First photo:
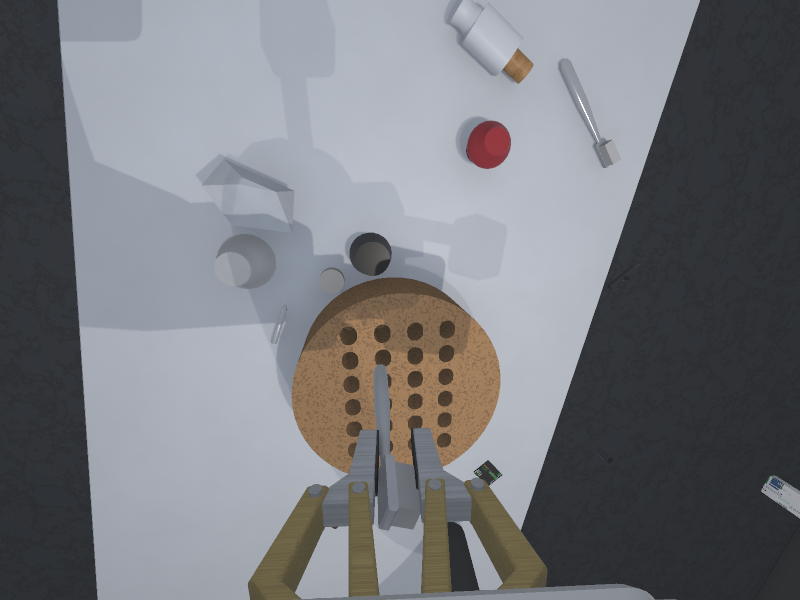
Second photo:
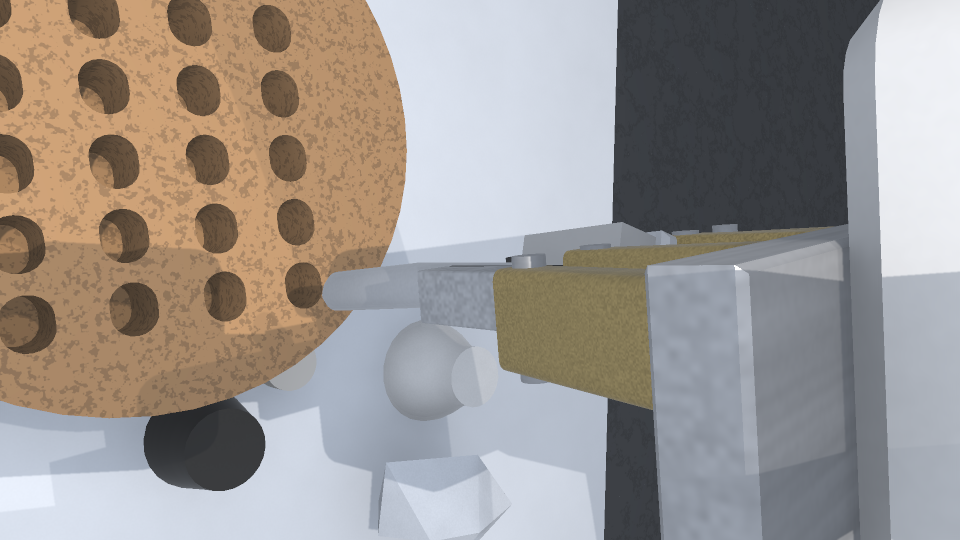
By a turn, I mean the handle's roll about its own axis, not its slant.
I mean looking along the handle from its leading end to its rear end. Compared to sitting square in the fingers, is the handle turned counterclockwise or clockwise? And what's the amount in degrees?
Counterclockwise, 20°

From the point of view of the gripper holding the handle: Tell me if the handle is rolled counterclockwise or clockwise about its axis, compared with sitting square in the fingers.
Clockwise

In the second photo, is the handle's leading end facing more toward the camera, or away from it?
Away

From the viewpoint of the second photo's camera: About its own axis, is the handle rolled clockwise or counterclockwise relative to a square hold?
Clockwise
